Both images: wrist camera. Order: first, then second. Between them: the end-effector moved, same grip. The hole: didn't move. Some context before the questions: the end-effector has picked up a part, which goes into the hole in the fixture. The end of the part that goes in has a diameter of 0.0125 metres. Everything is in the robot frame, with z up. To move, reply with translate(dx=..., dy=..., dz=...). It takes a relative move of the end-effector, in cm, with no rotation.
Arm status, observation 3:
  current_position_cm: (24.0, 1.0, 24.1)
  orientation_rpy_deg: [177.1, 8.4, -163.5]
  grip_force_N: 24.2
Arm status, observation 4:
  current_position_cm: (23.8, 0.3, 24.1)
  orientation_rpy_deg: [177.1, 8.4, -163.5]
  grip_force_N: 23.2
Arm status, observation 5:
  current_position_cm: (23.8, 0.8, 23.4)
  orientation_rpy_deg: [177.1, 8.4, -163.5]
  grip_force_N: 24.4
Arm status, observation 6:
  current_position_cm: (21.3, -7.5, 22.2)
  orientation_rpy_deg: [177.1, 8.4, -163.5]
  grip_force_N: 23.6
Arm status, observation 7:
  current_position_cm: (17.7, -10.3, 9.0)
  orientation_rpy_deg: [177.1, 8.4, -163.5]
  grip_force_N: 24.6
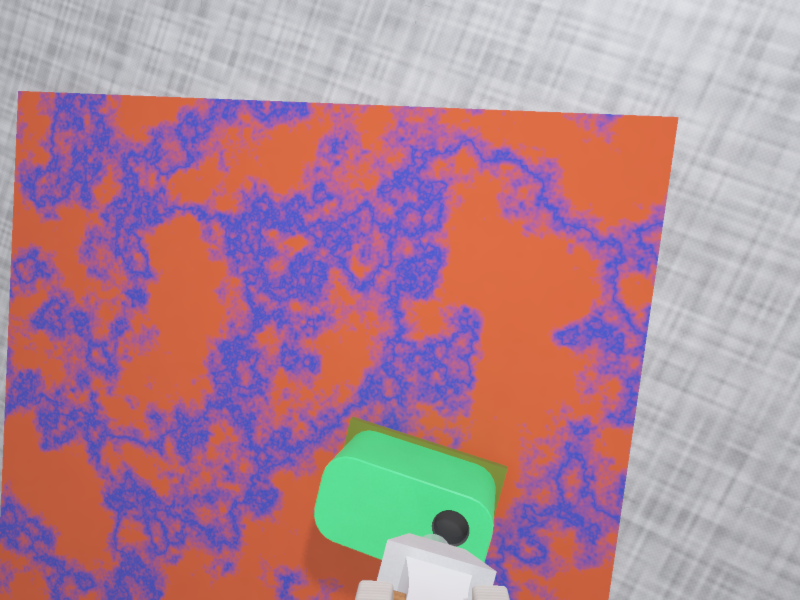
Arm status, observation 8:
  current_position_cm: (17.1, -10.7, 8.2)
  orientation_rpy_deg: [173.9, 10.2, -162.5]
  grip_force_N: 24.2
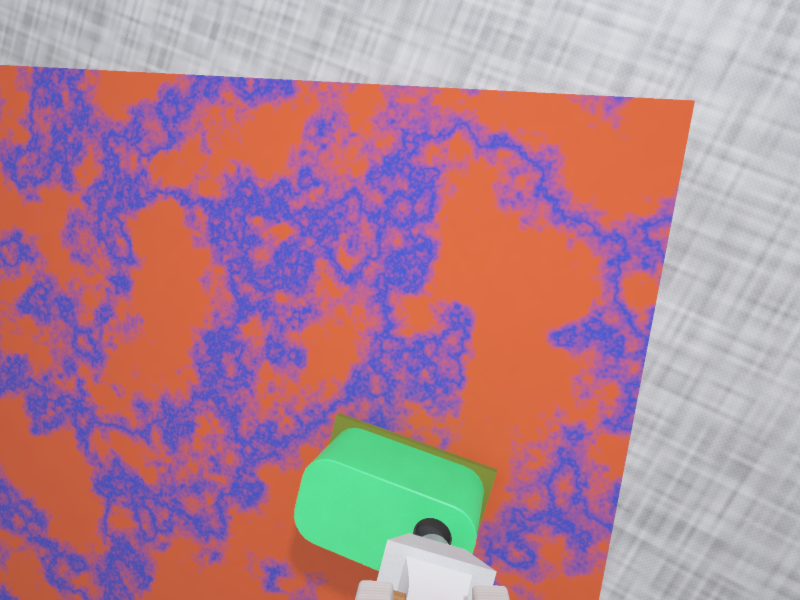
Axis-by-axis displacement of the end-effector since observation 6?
(-4.2, -3.2, -14.0)
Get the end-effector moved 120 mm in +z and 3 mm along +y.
translate(dx=0.0, dy=0.3, dz=12.0)
